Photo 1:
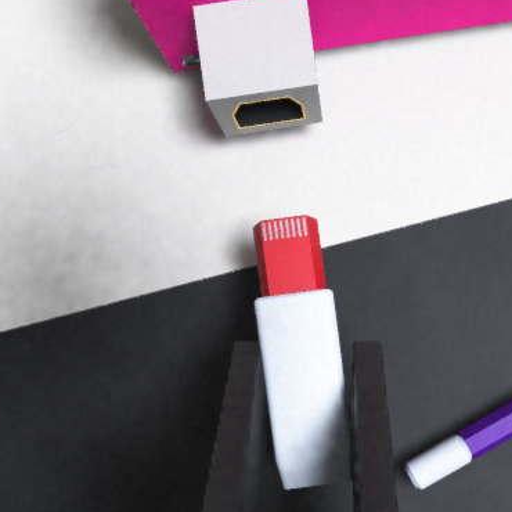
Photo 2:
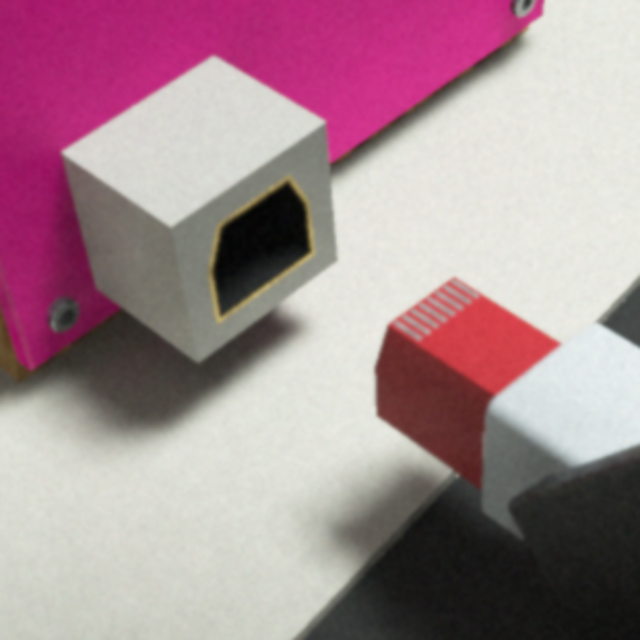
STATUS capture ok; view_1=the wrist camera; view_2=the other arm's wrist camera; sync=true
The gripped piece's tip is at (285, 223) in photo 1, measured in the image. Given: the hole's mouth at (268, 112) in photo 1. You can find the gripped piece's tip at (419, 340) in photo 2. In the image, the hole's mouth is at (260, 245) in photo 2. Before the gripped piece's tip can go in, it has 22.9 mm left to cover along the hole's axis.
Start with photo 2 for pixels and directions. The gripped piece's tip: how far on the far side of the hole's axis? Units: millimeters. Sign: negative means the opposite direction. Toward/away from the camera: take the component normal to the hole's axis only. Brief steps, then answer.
Photo 2: tip at (419, 340), hole at (260, 245)
Photo 1: tip at (285, 223), hole at (268, 112)
Let g be the gap along the axis, d the offset away from photo 2's camera, and s the offset downward in photo 2
s ≈ -0.8 mm
In photo 2 it looks 18.3 mm out along the axis: 0.8 g + 0.6 d = 18.3
In photo 1 it looks 0.5 mm across the axis (right is positive): 0.64 d - 0.77 s = 0.5
Solving: g = 23.0 mm, d = -0.2 mm
Final answer: -0.2
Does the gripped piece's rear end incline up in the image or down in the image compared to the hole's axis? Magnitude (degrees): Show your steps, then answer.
Tip at (419, 340)
20 mm back along its center line: (575, 442)
If it were straight, that would be at (575, 442)
The difference has a component of 0.0 px down in the image
At about 10.86 px/mm, that's 0.0 / 10.86 = 0.0 mm
Its rear end leans asin(0.0 / 20) = 0° that way
Final answer: 0°
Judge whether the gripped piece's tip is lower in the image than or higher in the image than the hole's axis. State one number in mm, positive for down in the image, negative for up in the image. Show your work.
Tip at (419, 340), hole at (260, 245)
Gap along the axis ≈ 22.9 mm
Pushed straight in, it lands at (263, 238)
Its miss has a component of 7.5 px up in the image
Scale that way ≈ 9.49 px/mm
Offset = 7.5 / 9.49 = 0.8 mm
Final answer: -0.8
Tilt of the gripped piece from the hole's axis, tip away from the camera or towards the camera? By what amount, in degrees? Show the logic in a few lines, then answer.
If it were straight, the gripped piece would be seen about 60° from end-on
It's seen about 60° from end-on
Its rear end leans 60 - 60 = 0°
Final answer: 0°
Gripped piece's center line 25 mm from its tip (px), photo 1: (301, 345)
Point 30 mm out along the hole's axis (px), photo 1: (287, 259)
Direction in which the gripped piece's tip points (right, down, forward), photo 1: [-0.13, -0.99, -0.04]
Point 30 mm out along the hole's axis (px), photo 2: (468, 382)
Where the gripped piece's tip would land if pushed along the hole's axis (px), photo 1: (270, 110)
